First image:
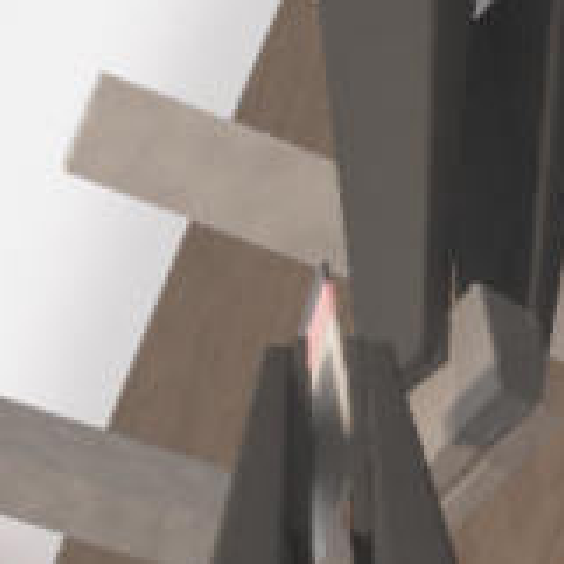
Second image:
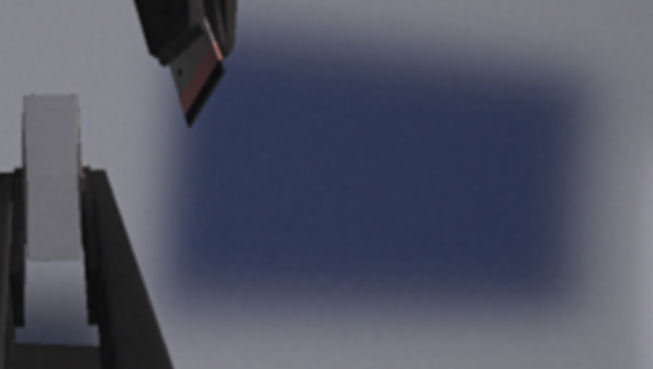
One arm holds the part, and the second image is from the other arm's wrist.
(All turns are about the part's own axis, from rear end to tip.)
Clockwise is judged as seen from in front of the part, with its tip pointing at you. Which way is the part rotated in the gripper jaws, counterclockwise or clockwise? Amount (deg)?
15° counterclockwise

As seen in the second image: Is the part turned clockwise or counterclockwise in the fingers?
counterclockwise

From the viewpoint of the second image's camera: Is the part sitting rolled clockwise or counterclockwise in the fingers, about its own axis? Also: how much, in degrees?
15° counterclockwise
